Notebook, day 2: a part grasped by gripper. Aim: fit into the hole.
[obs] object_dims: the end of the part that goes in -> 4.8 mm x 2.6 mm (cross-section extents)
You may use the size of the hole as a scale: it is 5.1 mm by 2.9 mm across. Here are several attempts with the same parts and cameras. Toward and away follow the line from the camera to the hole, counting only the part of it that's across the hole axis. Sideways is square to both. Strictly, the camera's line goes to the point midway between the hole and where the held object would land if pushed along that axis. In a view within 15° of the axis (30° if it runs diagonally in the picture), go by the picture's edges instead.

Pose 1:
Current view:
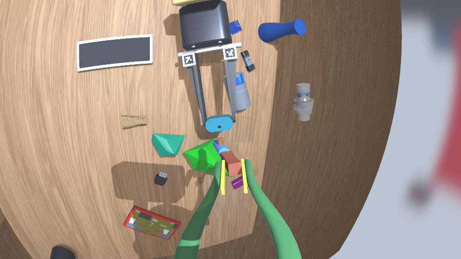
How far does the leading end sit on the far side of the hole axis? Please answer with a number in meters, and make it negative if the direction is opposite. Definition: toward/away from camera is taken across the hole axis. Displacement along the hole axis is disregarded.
-0.0030
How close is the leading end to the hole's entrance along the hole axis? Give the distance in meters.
Can't tell exactly from this far: probably 0.0480 to 0.0740 m. A closer look would help.

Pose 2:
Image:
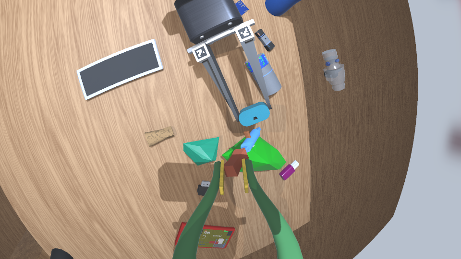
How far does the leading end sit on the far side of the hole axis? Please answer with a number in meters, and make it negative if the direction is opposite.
0.0015
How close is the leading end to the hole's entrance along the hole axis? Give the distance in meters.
Can't tell exactly from this far: probably 0.0220 to 0.0460 m. A closer look would help.

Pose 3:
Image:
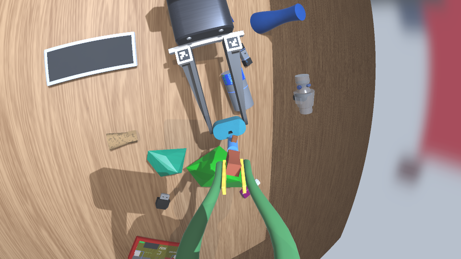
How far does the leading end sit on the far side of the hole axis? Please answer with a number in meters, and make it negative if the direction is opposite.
0.0010
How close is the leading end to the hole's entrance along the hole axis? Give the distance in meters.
Can't tell exactly from this far: probably 0.0040 to 0.0260 m. A closer look would help.

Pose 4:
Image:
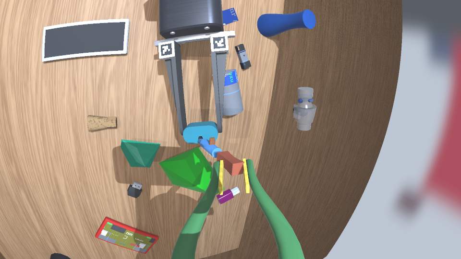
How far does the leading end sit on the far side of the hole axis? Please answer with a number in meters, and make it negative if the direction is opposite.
0.0006
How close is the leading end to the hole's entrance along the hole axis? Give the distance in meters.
Can't tell exactly from this far: probably 0.0000 to 0.0180 m. A closer look would help.

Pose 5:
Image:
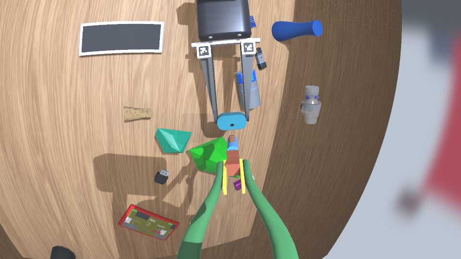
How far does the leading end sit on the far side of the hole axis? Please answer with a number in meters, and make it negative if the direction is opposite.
0.0000
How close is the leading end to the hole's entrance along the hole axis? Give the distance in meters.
Can't tell exactly from this far: probably 0.0320 to 0.0570 m. A closer look would help.

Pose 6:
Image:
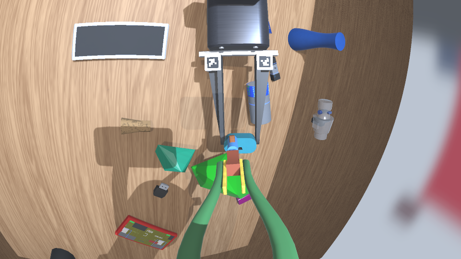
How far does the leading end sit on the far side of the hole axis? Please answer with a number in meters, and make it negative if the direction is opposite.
-0.0181
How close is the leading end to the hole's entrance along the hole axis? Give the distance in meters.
Can't tell exactly from this far: probably 0.0010 to 0.0230 m. A closer look would help.
